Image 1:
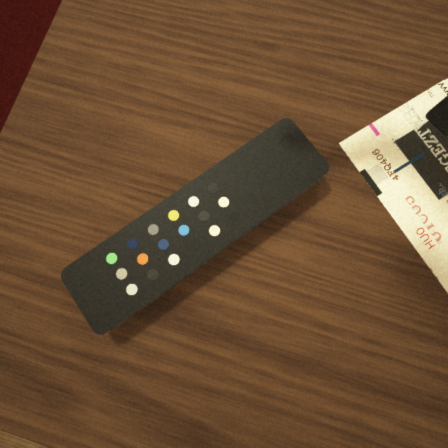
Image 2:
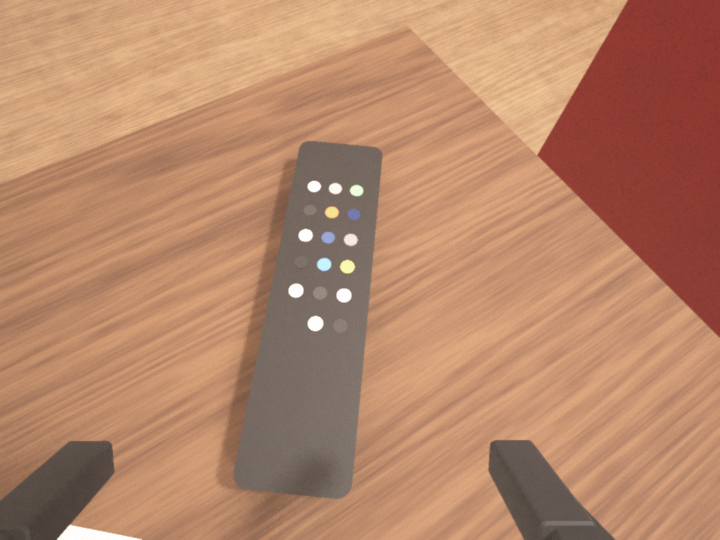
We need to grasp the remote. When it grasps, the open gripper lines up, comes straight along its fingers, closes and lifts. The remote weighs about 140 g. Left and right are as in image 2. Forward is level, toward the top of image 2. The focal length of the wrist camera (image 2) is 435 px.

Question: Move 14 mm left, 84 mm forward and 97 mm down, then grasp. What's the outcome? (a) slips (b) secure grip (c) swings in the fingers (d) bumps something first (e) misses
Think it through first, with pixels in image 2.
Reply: Open fingertips: (215, 292) and (387, 293)
Their height above the table: 8 mm
Way in: clear.
The fingers overlap it by 16 mm from their tips.
Width at the pads: 50 mm
Once gripped, the pads press on it about 5° from head-on.
Weight: about 140 g
Center of mass: (322, 293)
The pads can hold that.
Answer: b

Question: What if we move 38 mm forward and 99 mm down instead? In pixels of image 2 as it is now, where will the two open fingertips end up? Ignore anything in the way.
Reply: (232, 381) and (418, 382)

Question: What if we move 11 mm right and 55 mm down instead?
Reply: (219, 467) and (472, 466)

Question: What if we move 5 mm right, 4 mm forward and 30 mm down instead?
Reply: (181, 448) and (474, 448)
